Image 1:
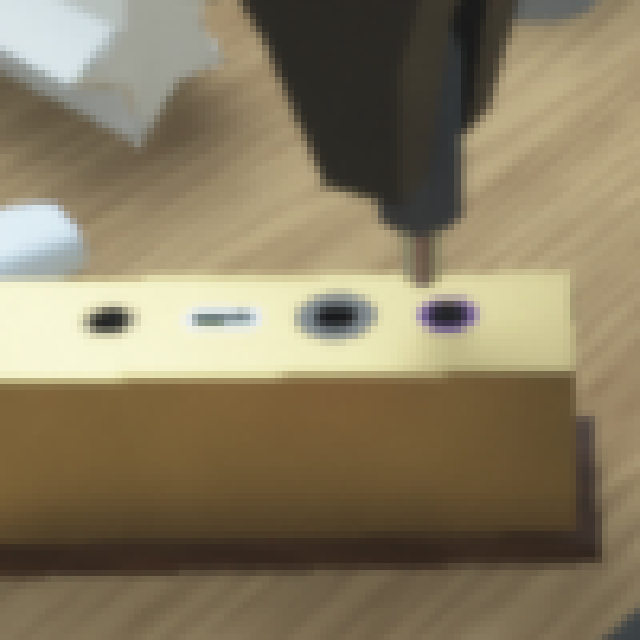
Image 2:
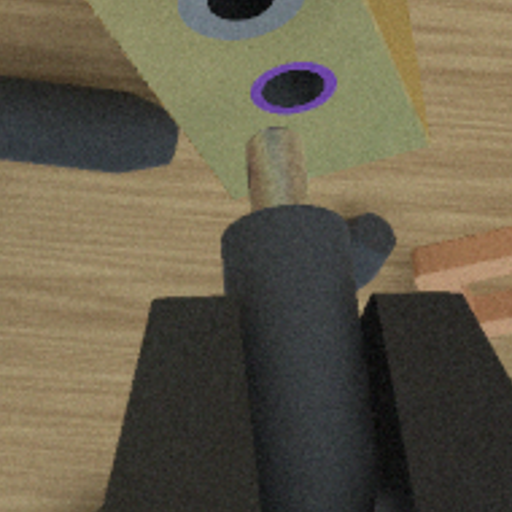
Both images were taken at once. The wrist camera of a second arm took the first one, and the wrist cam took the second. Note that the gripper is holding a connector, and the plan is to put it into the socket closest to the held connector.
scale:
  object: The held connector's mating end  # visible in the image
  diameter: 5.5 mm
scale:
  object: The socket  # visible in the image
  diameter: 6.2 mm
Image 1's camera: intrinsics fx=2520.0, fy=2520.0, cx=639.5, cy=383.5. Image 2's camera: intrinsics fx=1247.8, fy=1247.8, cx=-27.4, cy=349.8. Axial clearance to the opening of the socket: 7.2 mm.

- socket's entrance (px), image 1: (447, 314)
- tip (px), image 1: (423, 279)
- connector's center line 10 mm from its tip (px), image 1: (420, 217)
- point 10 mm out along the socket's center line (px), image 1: (445, 254)
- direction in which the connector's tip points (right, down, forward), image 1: [-0.02, 0.79, 0.61]
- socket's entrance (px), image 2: (293, 88)
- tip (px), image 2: (273, 138)
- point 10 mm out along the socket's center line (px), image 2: (302, 173)
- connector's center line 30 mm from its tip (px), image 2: (303, 428)
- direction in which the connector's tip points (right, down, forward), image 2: [0.01, -0.90, 0.43]
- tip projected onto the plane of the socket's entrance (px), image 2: (266, 77)
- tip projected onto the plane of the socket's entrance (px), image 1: (425, 322)

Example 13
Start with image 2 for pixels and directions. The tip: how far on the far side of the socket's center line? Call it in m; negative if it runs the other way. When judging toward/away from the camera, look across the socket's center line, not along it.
-0.0025

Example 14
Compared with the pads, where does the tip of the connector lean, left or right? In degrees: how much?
0 deg

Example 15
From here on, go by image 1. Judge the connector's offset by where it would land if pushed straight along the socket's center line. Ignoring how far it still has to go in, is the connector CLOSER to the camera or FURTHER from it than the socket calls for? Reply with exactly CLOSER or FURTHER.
CLOSER

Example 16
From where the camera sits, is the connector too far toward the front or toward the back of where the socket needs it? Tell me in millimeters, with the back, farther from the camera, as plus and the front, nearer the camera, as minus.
-1.6 mm

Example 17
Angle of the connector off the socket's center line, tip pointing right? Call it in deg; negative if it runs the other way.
0
